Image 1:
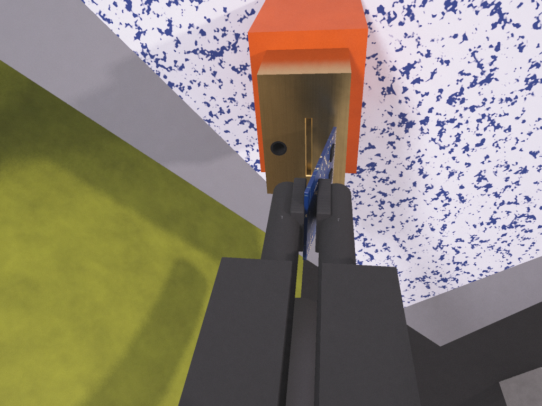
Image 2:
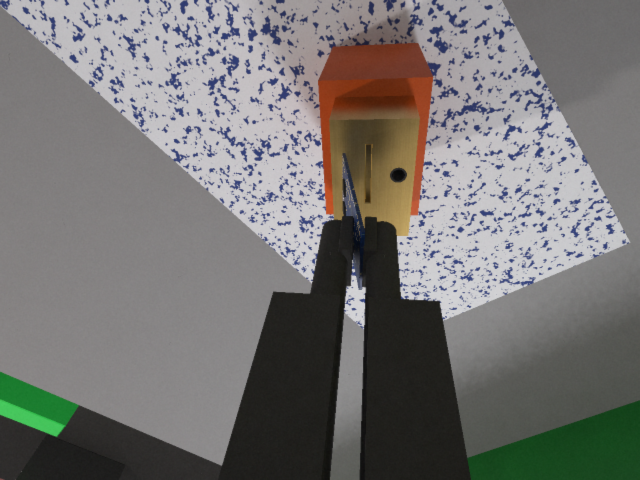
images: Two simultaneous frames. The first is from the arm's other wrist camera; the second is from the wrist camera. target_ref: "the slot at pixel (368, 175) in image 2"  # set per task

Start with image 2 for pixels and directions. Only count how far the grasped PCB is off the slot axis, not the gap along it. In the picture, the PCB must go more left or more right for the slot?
More right

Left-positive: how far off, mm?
13.2 mm

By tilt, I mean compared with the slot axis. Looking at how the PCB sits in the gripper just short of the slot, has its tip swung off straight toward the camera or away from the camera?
Its tip has swung 3.6° toward the camera.

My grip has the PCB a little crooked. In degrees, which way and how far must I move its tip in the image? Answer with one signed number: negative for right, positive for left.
-10.8°
